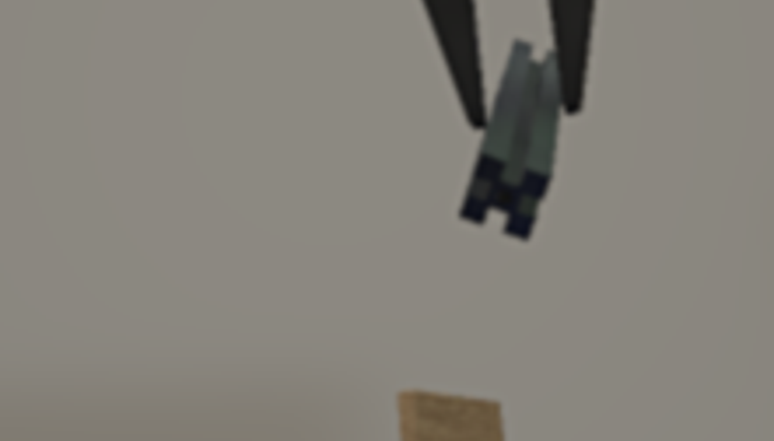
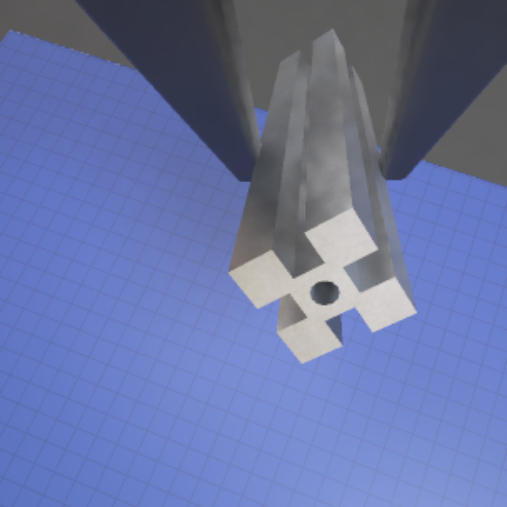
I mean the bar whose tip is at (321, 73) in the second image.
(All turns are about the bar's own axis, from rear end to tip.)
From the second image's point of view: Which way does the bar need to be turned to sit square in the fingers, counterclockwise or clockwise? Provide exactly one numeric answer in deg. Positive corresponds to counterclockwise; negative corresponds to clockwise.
-30
